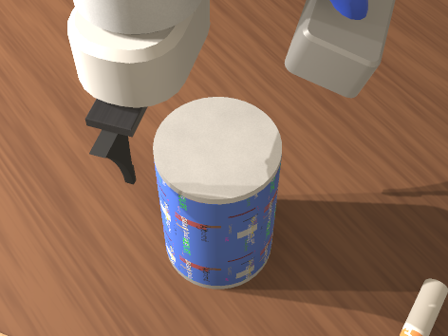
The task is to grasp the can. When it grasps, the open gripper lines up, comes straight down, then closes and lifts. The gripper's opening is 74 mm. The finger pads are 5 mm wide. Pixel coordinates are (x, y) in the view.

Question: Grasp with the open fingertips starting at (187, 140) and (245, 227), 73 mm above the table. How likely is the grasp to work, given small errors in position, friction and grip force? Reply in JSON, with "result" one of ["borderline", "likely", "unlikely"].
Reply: {"result": "unlikely"}
